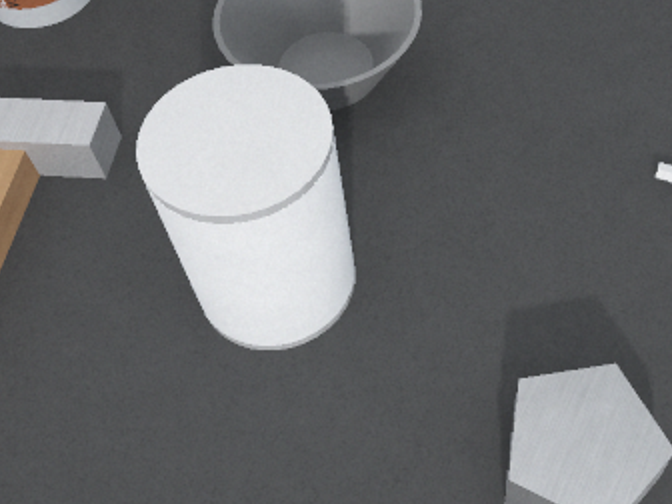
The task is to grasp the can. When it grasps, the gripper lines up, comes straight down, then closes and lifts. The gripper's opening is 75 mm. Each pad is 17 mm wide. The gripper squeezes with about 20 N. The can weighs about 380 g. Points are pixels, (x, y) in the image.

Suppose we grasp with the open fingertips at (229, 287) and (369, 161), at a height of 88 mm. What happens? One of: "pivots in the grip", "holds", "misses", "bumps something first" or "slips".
slips
